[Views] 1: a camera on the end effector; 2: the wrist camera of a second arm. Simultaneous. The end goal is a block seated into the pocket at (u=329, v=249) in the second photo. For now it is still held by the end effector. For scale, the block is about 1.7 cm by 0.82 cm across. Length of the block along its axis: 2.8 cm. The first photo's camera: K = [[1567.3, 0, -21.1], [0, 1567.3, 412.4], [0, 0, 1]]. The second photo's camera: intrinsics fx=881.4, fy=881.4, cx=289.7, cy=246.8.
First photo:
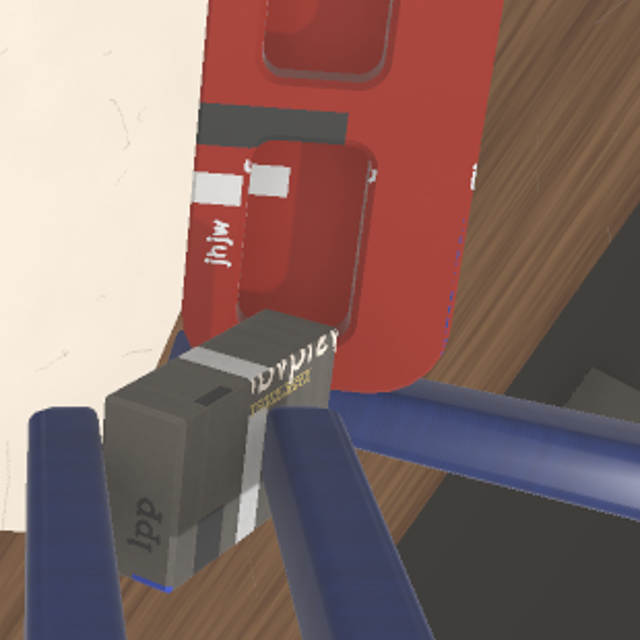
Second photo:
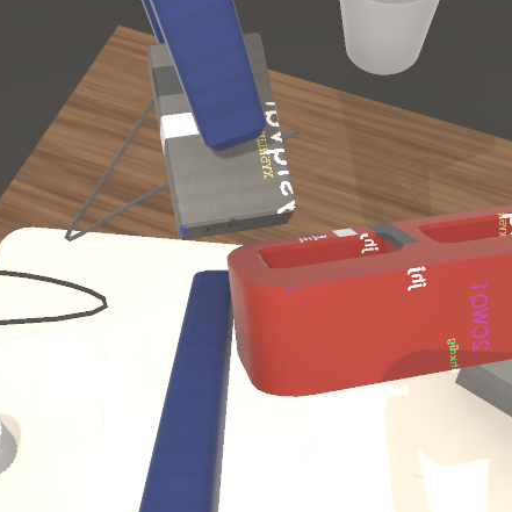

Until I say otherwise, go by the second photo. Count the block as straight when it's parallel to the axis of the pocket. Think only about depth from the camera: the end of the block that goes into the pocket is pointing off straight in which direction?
Toward the camera

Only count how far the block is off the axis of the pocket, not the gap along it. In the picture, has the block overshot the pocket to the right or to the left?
It has overshot to the left.

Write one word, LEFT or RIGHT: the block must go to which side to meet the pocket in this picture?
RIGHT

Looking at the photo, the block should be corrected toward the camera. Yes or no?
No

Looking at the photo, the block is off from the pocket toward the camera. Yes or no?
Yes

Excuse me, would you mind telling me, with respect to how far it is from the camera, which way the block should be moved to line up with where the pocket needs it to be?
Farther from the camera

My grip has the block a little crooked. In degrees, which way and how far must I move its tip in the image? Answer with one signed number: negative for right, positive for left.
6°
